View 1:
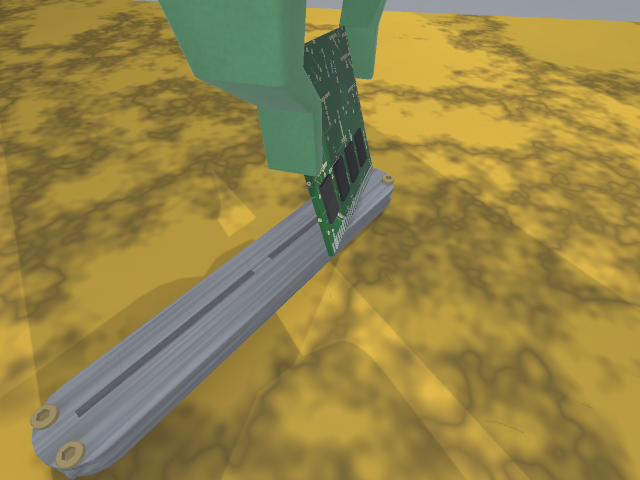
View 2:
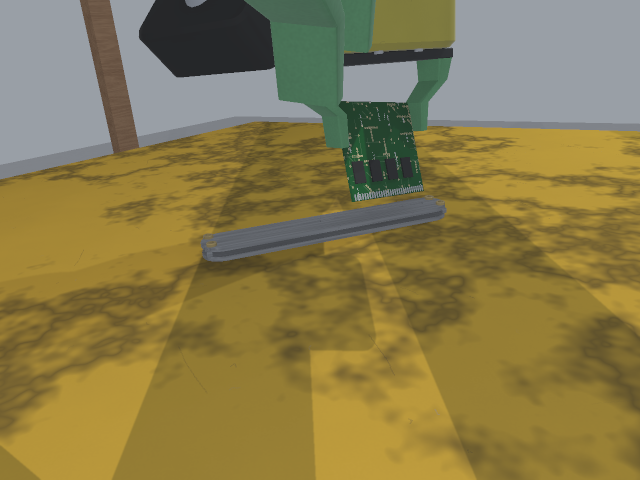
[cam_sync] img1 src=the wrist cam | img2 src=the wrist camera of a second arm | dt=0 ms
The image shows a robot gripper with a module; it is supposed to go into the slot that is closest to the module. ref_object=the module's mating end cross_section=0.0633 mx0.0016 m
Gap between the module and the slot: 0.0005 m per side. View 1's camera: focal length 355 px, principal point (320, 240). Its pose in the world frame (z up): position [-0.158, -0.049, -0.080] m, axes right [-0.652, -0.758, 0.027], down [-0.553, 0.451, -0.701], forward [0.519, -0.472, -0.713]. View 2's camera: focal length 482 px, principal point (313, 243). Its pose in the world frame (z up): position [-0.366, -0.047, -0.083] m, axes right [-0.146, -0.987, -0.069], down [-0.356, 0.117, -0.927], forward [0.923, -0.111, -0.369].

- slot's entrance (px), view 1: (322, 215)
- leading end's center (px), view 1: (354, 206)
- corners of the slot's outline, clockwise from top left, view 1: (267, 255), (361, 180), (365, 182), (272, 259)
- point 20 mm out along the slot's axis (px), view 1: (323, 177)
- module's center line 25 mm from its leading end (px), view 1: (340, 144)
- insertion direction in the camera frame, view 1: [-0.03, 0.70, 0.71]
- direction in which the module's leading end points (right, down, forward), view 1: [0.26, 0.82, 0.52]
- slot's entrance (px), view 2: (379, 210)
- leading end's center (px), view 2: (390, 196)
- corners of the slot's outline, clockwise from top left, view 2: (332, 217), (421, 202), (423, 203), (334, 219)
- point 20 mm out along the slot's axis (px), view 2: (378, 180)
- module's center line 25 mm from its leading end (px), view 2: (382, 156)
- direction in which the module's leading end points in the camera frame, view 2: [0.18, 0.98, 0.03]
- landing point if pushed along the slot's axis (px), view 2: (390, 217)
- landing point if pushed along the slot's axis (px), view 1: (351, 231)
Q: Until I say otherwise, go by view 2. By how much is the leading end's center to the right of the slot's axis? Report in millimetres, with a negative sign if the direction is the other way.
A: 7.0
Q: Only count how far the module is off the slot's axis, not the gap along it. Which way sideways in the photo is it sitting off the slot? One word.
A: right
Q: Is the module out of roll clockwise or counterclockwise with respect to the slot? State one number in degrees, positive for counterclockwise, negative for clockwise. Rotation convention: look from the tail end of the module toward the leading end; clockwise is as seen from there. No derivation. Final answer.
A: 21
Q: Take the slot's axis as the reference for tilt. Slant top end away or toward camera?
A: toward
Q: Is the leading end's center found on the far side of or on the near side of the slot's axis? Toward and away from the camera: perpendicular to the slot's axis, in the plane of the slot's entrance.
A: near side
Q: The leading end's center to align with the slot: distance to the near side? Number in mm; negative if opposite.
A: -14.1
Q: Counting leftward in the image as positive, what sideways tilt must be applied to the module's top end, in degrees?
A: -9°
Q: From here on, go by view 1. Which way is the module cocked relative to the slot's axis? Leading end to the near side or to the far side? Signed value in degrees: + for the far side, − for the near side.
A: -12
